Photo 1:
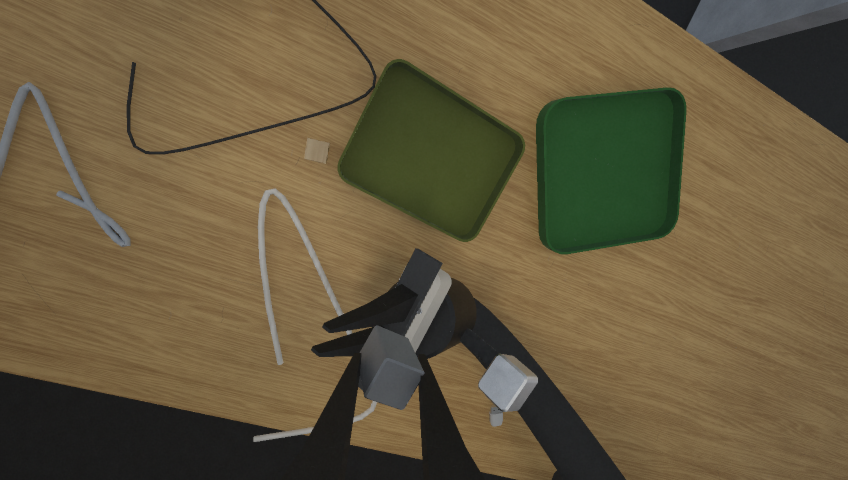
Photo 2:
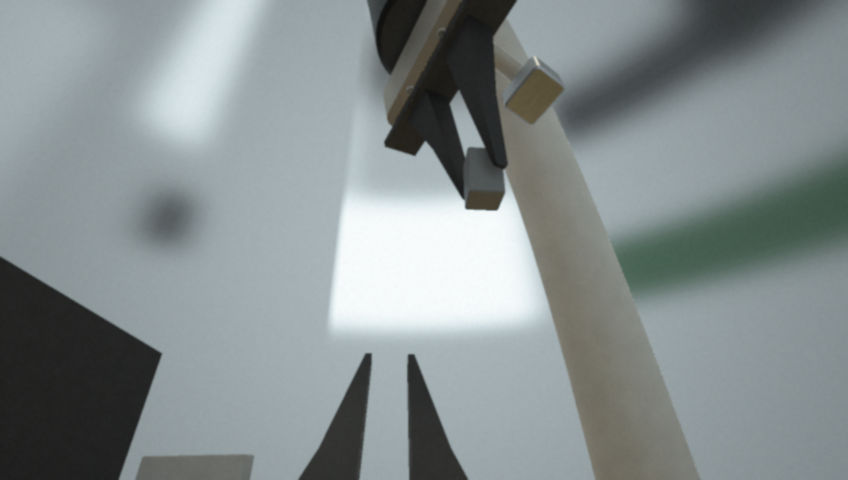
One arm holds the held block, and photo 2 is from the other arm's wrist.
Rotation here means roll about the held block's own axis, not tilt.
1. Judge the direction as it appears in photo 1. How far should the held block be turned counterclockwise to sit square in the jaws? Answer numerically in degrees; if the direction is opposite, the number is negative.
+27.2
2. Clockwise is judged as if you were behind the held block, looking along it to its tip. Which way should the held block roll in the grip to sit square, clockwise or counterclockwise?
counterclockwise
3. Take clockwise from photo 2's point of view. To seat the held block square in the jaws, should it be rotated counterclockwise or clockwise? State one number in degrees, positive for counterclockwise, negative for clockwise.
-27.2
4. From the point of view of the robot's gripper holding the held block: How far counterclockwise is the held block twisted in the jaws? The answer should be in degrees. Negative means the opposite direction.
-27.2
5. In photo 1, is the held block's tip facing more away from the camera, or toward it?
away
